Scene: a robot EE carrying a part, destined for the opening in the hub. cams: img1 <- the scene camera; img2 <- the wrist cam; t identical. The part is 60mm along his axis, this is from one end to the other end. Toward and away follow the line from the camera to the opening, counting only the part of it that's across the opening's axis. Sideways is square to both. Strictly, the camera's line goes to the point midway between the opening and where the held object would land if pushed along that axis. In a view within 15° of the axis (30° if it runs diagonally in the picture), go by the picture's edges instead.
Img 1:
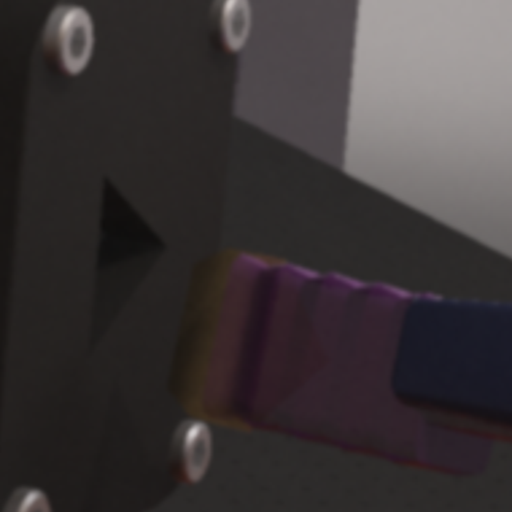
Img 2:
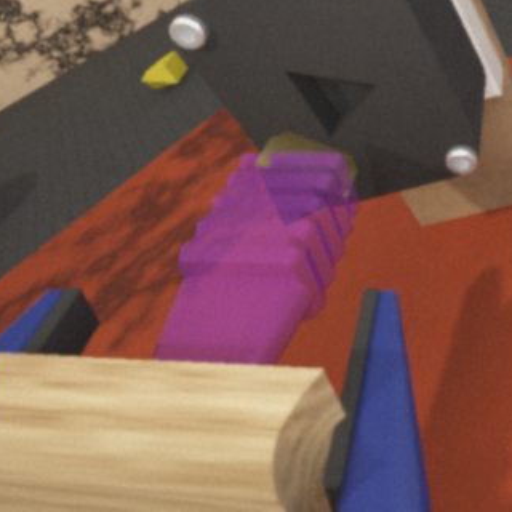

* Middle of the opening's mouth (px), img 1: [120, 259]
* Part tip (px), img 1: [196, 330]
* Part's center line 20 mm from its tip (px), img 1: [370, 370]
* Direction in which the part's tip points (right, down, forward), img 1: [-0.83, -0.09, 0.56]
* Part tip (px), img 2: [316, 155]
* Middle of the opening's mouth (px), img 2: [331, 98]
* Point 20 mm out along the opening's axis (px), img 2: [300, 166]
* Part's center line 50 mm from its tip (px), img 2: [178, 430]
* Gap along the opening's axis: 10.9 mm
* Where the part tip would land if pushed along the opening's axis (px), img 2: [331, 120]
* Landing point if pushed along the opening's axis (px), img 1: [103, 310]

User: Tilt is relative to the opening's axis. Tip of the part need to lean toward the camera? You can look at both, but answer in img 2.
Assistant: No

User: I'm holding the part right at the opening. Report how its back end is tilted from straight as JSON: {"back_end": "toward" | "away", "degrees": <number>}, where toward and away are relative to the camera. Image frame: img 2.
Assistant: {"back_end": "away", "degrees": 3}

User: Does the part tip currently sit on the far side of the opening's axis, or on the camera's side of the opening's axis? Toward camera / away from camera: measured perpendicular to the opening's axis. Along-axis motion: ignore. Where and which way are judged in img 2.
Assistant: Far side

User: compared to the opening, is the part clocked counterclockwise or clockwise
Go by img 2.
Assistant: clockwise

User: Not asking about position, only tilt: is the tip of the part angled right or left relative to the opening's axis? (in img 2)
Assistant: Right

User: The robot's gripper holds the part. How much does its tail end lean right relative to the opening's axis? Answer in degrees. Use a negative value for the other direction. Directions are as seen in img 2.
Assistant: -2

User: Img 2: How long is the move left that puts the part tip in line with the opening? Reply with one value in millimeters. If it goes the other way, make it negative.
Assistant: +1.9

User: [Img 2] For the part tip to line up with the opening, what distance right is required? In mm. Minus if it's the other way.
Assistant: -1.9
